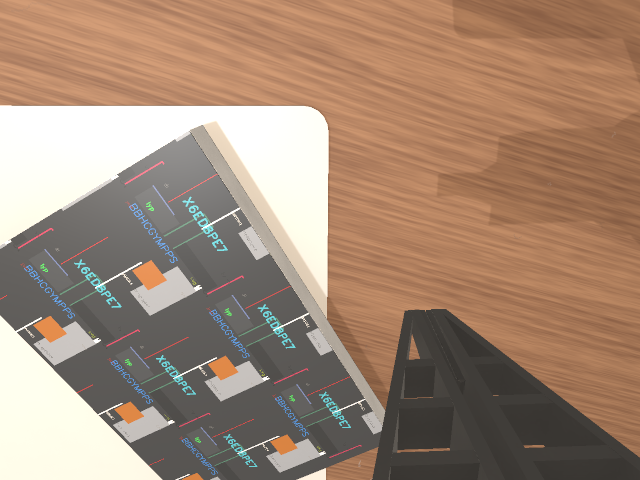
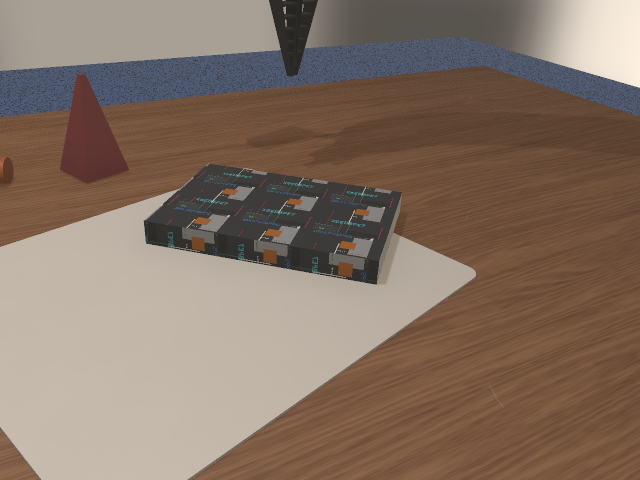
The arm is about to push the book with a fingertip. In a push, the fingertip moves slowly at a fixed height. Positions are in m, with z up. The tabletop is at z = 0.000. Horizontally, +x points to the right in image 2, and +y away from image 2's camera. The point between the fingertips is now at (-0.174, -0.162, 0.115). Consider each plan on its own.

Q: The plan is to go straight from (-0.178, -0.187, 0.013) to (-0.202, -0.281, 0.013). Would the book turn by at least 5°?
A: Yes

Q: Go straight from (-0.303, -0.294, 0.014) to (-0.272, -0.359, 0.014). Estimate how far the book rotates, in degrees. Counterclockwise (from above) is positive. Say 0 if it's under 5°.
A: 18

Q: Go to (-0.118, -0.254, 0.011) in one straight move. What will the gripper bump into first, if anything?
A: The book
